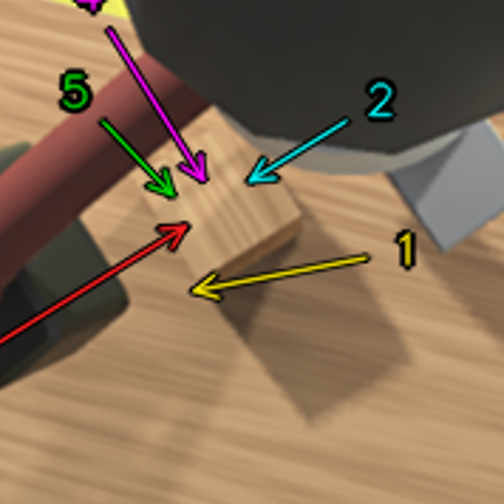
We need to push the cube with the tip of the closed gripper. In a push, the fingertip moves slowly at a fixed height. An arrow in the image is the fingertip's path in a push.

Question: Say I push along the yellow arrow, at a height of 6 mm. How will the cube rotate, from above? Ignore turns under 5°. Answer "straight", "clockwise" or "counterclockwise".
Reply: clockwise

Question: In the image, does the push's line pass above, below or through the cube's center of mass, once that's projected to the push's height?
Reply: Below it

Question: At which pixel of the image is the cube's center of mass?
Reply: [220, 205]

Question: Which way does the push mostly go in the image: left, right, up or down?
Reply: left
